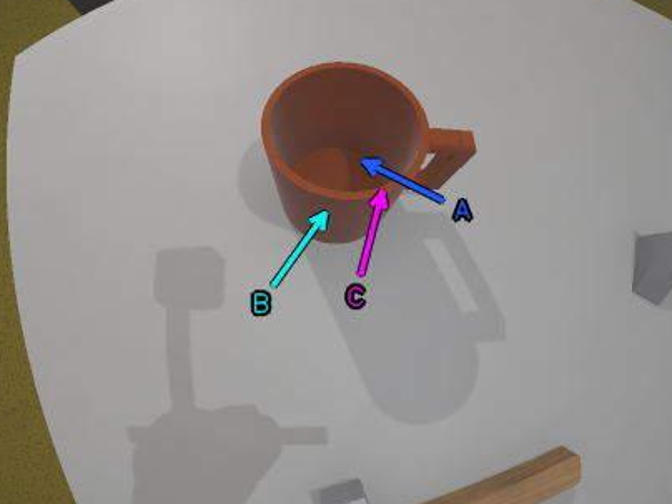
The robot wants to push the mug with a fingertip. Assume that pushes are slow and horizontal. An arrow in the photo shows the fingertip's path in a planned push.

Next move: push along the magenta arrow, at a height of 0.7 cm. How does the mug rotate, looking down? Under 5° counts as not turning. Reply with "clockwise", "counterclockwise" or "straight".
counterclockwise
